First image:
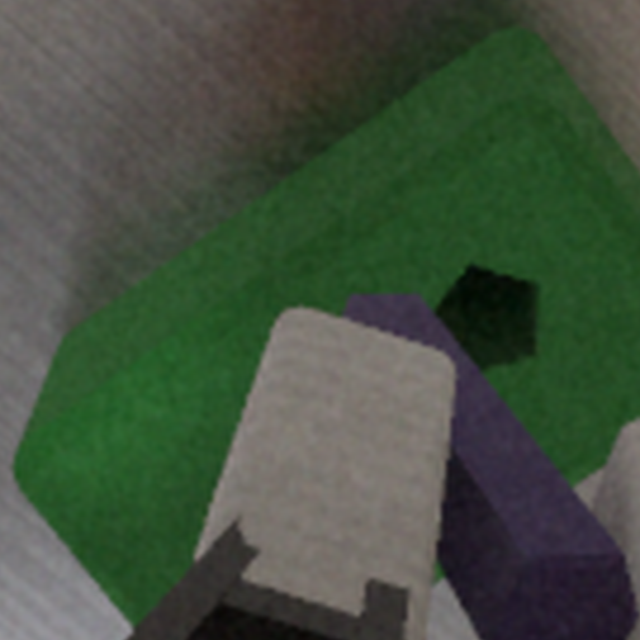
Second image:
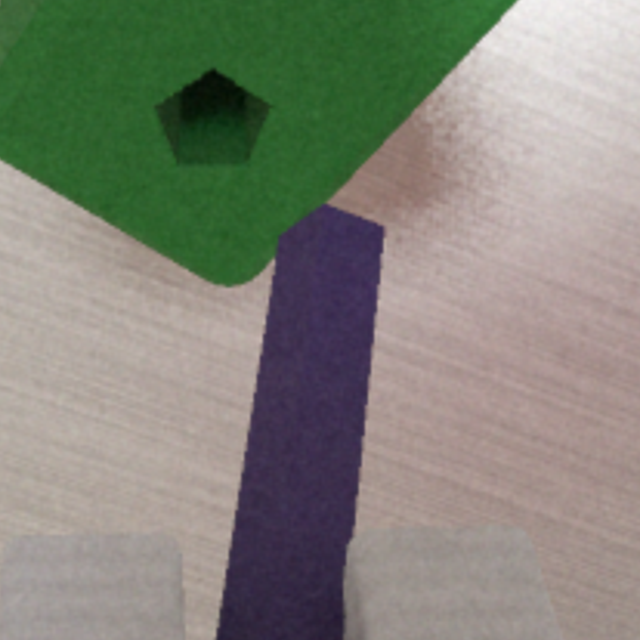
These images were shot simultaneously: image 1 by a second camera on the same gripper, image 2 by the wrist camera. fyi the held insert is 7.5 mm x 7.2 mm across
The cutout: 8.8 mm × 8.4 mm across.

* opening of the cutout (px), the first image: (487, 320)
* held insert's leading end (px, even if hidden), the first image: (380, 338)
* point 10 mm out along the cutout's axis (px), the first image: (493, 378)
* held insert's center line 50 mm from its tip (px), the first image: (570, 624)
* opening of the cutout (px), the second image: (212, 125)
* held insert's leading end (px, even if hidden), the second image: (335, 238)
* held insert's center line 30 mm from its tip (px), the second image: (287, 608)
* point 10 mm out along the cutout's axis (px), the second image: (211, 198)
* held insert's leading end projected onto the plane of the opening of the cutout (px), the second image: (326, 142)
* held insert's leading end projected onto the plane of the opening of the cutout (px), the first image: (382, 268)
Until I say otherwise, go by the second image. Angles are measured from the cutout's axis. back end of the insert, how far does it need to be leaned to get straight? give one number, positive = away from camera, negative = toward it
-11°
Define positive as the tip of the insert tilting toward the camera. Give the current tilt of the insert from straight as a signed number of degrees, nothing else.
11
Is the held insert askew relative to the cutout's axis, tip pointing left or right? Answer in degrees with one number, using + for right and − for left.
+8
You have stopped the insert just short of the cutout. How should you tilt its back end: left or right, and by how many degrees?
Right, 8°
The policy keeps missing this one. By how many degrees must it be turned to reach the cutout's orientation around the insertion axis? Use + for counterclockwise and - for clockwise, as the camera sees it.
-14°
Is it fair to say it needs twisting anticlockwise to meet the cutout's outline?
No
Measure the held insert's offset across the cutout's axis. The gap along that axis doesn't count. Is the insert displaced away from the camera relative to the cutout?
Yes
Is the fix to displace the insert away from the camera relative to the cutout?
No
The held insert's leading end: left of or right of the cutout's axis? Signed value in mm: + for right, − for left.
+9
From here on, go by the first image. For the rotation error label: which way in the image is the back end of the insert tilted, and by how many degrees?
Right, 11°
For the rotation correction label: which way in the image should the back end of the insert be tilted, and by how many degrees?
Left, 11°
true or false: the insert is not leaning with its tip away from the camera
false
